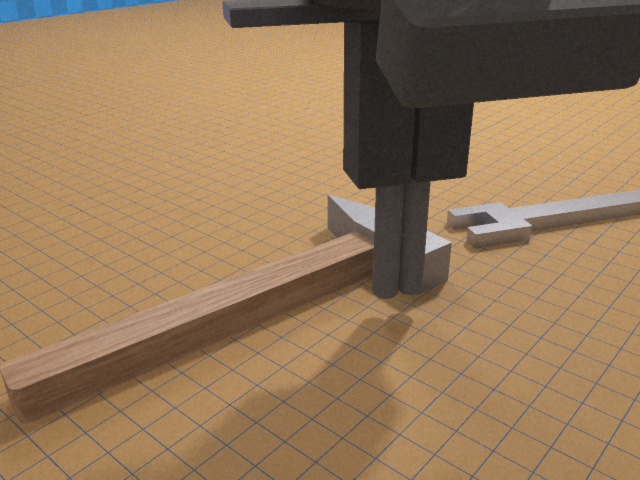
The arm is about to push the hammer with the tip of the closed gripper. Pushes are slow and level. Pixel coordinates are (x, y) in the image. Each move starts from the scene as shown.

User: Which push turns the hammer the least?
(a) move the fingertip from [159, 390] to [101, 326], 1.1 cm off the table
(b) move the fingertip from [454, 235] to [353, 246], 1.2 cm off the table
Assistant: (b)
